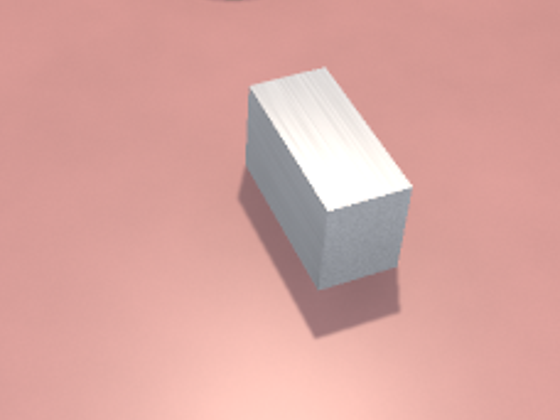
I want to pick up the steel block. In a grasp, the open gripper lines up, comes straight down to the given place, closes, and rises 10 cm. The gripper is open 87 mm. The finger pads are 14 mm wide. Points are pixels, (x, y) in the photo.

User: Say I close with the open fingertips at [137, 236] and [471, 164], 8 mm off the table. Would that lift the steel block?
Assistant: Yes.
